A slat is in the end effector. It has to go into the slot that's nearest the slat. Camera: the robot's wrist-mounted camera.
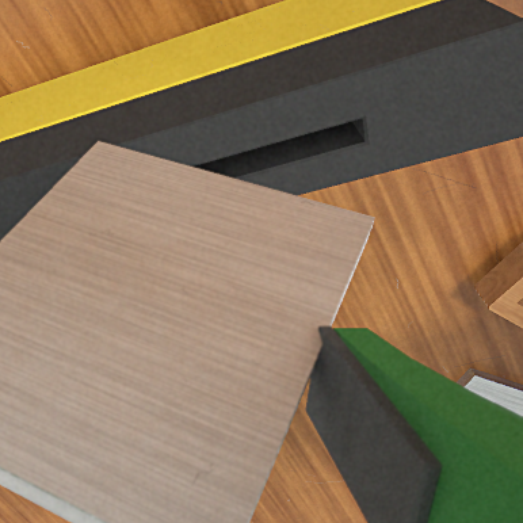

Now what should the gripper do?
Tilt the slat's rear end 27° right and 4° toward the camera, pivoting on its leading end. Roll it 21° counterclockwise, as seen from its rear end. Shift the slat 3.1 mm right and 7.1 mm away from the camera. Then push it straight in.
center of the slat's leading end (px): (224, 186)
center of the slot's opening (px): (235, 167)
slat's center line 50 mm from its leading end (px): (108, 354)
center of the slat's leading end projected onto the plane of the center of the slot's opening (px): (216, 143)
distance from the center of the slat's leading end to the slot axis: 7.8 mm
